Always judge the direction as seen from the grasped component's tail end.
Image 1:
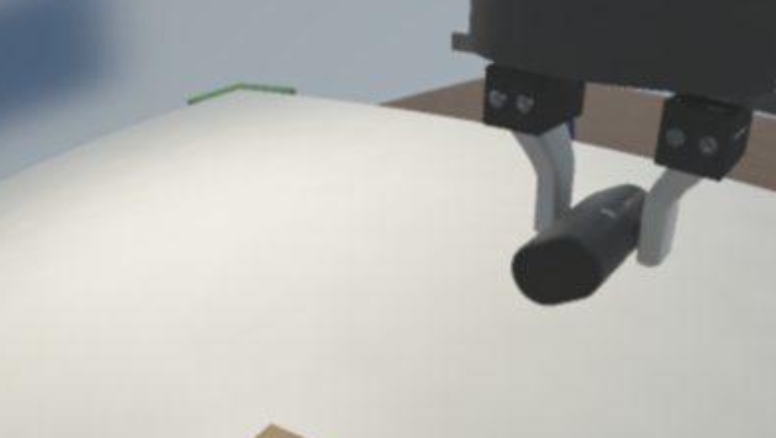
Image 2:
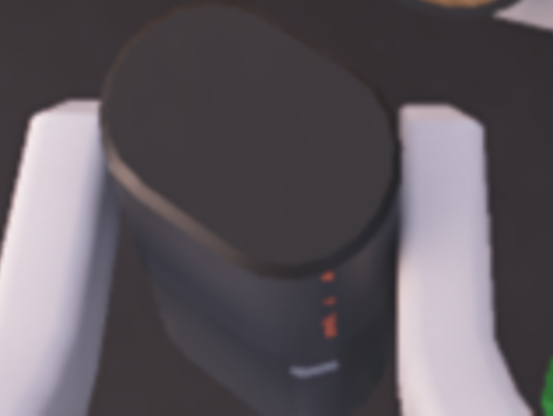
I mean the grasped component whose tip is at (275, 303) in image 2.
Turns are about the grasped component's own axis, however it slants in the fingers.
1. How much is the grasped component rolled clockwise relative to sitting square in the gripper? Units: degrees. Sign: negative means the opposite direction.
31
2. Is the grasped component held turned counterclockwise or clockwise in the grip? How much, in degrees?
31 degrees clockwise
